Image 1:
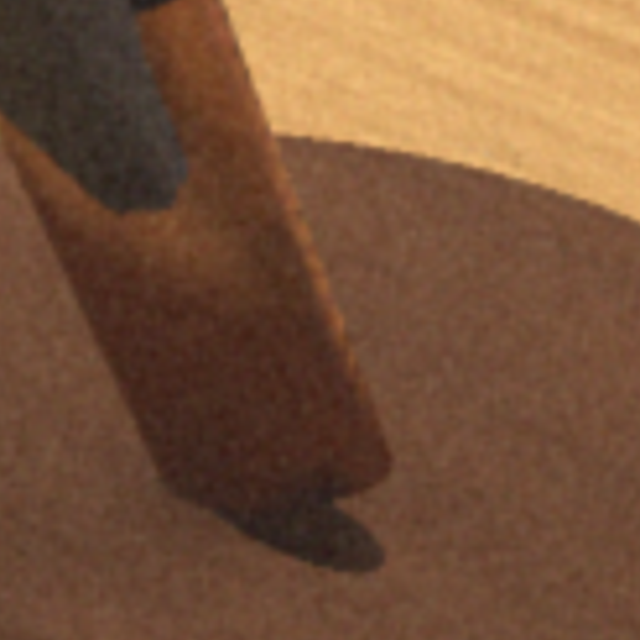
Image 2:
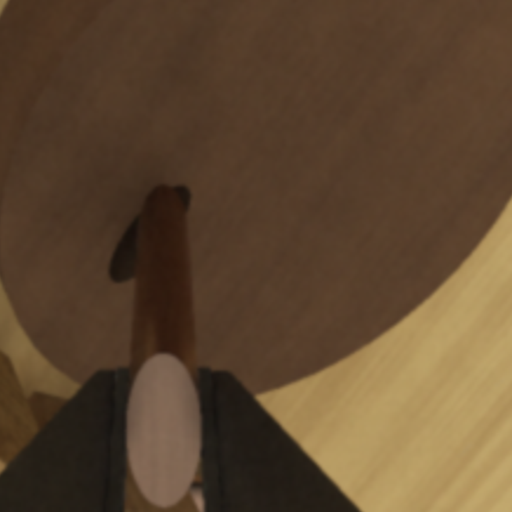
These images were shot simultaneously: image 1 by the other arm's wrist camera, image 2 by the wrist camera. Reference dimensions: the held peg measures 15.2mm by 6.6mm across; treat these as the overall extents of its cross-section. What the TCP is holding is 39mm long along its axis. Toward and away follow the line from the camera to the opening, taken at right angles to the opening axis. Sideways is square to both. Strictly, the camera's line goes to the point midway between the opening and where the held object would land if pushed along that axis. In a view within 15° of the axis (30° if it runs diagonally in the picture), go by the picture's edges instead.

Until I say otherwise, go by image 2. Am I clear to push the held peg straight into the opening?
No. Swing the held peg's rear end 13.3 degrees to the right and 26.8 degrees away from the viewer, pivoting on its tip. Turn it 33.8 degrees clockwise, as seen from its rear end. Shift the held peg 1 mm to the left and 1 mm away from the viewer. Then push it straight in.
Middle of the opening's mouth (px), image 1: (283, 515)
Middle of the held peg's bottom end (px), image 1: (275, 470)
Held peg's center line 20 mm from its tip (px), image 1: (181, 246)
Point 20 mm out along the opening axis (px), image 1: (319, 218)
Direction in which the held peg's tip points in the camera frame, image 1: [0.28, 0.63, 0.72]
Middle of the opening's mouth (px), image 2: (149, 234)
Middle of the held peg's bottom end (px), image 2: (163, 241)
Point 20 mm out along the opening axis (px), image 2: (220, 347)
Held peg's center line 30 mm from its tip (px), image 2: (163, 373)
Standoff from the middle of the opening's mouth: 3 mm
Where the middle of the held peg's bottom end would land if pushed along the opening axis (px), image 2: (154, 228)
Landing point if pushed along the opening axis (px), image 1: (271, 507)
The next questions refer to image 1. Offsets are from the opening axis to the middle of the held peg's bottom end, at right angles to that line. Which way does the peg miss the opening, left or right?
left
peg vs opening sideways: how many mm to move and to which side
1 mm, right
